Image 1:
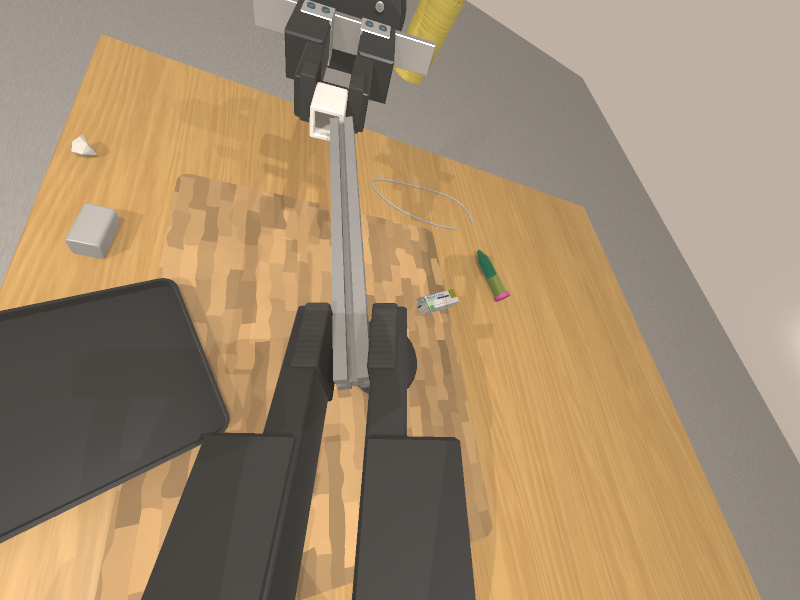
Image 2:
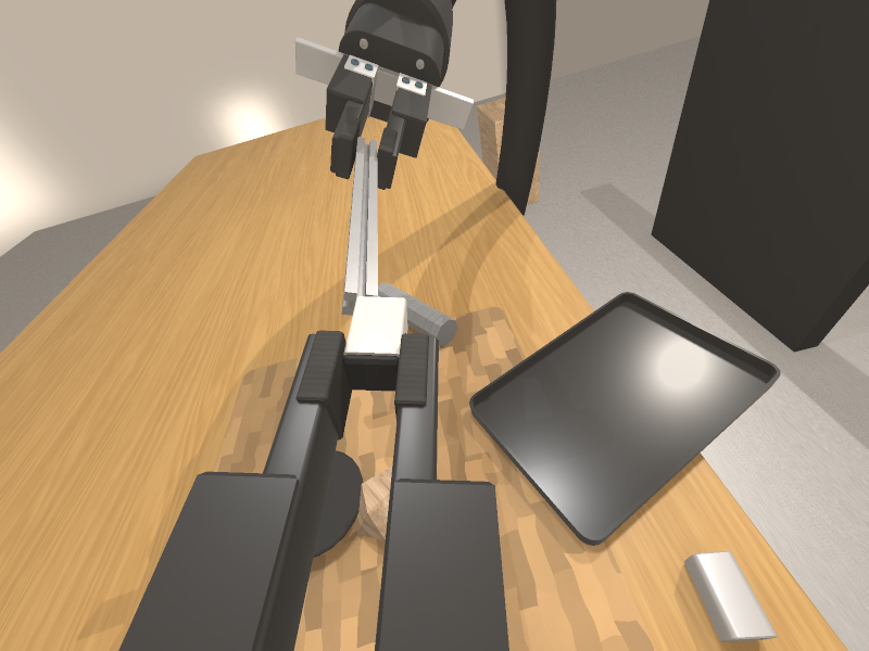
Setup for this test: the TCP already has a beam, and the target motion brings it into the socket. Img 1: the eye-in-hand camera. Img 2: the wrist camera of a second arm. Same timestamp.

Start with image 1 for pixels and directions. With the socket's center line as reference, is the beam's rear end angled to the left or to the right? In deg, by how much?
7° right
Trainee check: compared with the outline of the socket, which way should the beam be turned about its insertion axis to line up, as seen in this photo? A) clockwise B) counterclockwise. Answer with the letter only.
A
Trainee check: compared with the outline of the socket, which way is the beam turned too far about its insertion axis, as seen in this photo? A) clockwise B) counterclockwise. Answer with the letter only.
B
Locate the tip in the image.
(342, 128)
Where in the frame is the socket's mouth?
(326, 126)
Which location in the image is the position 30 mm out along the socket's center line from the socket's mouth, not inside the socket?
(316, 167)
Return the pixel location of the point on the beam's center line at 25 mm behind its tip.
(344, 164)
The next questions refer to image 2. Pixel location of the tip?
(359, 305)
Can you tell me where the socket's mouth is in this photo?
(383, 313)
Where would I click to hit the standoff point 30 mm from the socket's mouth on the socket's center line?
(392, 253)
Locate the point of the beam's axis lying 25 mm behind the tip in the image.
(361, 255)
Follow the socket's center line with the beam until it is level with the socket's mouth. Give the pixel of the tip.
(358, 308)
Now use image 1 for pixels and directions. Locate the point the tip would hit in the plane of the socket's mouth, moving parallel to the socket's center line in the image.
(343, 126)
